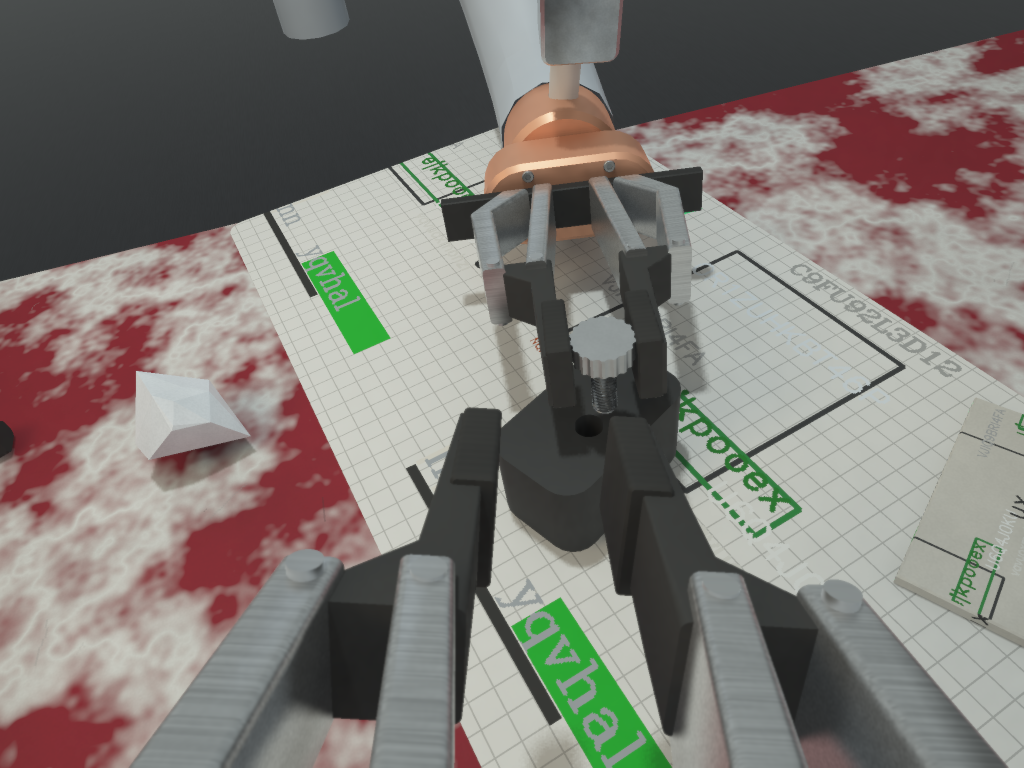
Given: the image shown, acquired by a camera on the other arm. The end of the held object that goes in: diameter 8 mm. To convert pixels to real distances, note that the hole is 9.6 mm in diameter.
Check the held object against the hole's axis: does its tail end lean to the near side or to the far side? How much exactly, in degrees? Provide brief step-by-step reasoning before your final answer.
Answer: Lower end at (604, 405)
20 mm back along its center line: (603, 360)
If it were straight, that would be at (603, 360)
The difference has a component of 0.1 px to the far side
At about 2.38 px/mm, that's 0.1 / 2.38 = 0.0 mm
Its tail end leans asin(0.0 / 20) = 0° that way
Answer: 0°
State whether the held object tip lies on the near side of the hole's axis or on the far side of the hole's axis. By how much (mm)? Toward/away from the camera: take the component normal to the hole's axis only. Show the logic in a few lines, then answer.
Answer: Lower end at (604, 405), hole at (588, 425)
Gap along the axis ≈ 8.7 mm
Pushed straight in, it lands at (605, 422)
Its miss has a component of 2.3 px to the far side
Scale that way ≈ 2.36 px/mm
Offset = 2.3 / 2.36 = 1.0 mm
Answer: 1.0 mm to the far side
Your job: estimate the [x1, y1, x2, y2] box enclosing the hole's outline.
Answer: [574, 414, 603, 437]
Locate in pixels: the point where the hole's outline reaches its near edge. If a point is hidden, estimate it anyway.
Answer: (589, 437)
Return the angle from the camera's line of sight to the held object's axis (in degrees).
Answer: 41
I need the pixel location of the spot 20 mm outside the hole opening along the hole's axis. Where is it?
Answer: (586, 383)
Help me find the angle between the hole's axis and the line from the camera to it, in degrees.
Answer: 40
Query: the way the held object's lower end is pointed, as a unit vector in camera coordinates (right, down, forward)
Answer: [0.11, 0.69, 0.71]
